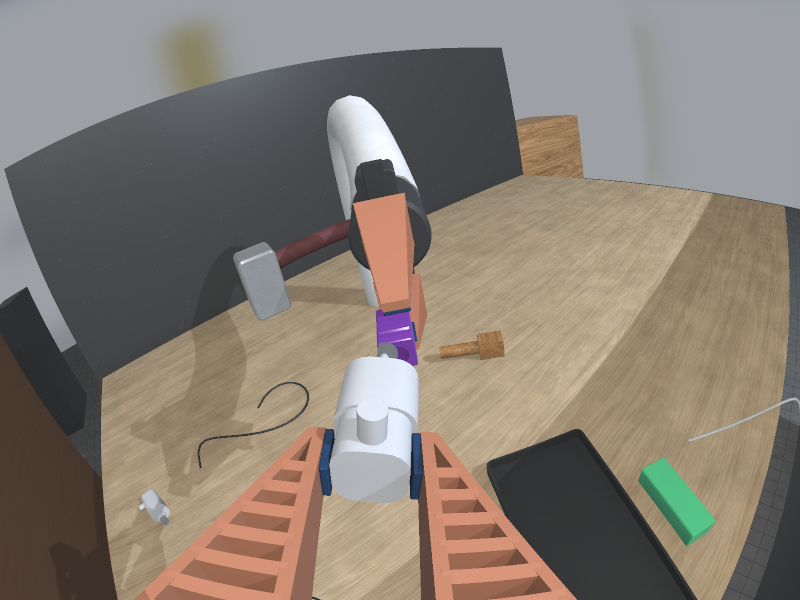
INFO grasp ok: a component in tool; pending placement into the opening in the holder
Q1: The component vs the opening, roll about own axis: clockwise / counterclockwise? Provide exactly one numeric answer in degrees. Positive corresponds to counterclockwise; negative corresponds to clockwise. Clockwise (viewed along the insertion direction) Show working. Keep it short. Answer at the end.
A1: Across its tip, its midline runs from [376, 351] to [394, 352]
Matched to the opening, that would run from [376, 353] to [394, 350]
So it's rolled about 14° clockwise
Answer: -14
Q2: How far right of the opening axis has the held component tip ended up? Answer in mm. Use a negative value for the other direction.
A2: -4.9
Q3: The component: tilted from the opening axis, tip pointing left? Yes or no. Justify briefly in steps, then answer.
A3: Tip at [385, 352]
50 mm back along its center line: [372, 455]
If it were straight, that would be at [392, 460]
The difference has a component of 19.3 px left
At about 3.54 px/mm, that's 19.3 / 3.54 = 5.5 mm
Its rear end leans asin(5.5 / 50) = 6° that way, so its tip points right
Answer: no
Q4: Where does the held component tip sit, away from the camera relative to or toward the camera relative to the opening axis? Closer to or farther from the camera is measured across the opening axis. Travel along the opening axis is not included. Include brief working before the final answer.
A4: Tip at [385, 352], opening at [398, 355]
Gap along the axis ≈ 16.3 mm
Pushed straight in, it lands at [384, 327]
Its miss has a component of 29.2 px toward the camera
Scale that way ≈ 1.87 px/mm
Offset = 29.2 / 1.87 = 15.6 mm
Answer: toward
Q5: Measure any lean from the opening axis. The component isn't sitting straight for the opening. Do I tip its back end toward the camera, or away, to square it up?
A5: Away
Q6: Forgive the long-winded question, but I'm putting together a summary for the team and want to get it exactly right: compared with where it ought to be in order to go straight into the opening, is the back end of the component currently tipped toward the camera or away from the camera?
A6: Toward
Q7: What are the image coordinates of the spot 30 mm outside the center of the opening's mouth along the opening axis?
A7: [403, 405]
